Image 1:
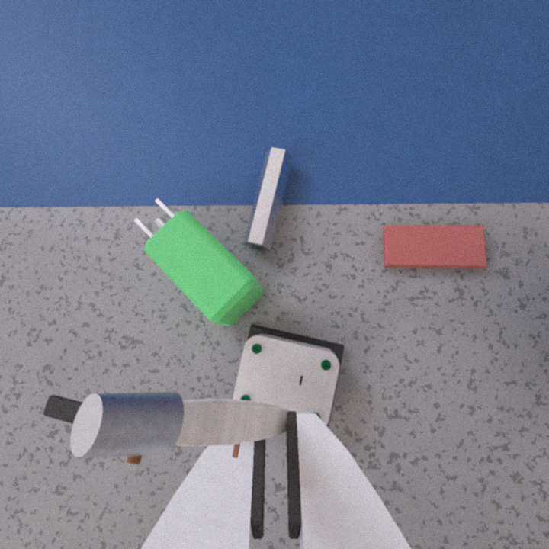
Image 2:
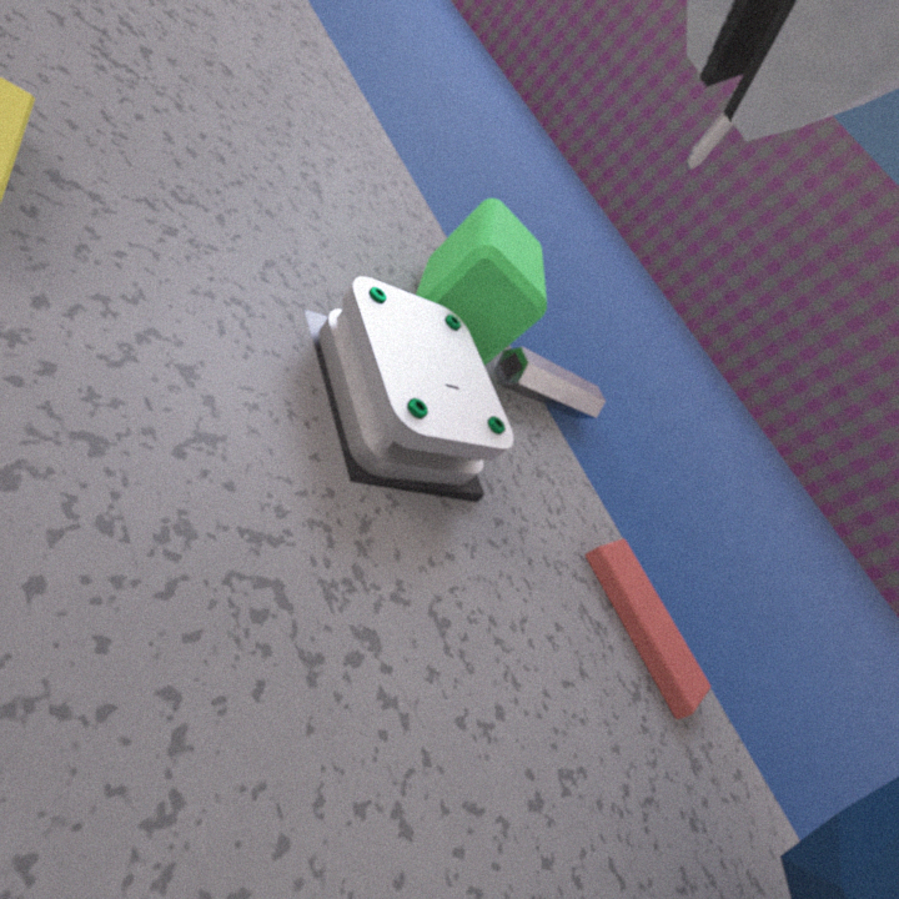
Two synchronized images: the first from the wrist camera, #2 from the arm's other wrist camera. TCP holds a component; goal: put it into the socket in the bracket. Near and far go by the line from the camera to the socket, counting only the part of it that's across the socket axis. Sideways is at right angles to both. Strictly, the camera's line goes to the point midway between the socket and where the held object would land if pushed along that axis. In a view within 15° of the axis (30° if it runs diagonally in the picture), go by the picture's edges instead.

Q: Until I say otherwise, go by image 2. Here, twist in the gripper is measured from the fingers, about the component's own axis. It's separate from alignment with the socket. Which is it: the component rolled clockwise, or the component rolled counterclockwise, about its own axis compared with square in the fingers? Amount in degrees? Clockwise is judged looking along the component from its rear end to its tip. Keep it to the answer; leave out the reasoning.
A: 10.2° clockwise
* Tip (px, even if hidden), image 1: (296, 420)
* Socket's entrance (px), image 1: (301, 380)
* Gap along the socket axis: 56 mm
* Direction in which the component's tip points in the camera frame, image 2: [-0.62, 0.75, 0.25]

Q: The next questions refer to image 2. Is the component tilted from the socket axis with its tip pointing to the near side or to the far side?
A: Near side

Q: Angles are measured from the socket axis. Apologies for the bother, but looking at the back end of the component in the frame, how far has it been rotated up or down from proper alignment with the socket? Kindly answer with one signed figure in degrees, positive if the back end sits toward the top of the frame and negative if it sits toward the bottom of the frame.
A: +6.8°

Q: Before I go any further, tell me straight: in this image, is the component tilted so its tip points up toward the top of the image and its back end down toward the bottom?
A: No
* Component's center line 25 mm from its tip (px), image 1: (256, 420)
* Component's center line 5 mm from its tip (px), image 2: (712, 136)
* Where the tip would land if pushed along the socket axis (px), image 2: (455, 390)
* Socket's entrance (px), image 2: (452, 386)
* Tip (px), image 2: (688, 165)
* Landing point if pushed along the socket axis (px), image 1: (303, 379)

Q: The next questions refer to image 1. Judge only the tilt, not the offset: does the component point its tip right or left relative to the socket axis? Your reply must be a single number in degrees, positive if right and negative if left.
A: 15.2

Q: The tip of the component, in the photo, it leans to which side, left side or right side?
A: right
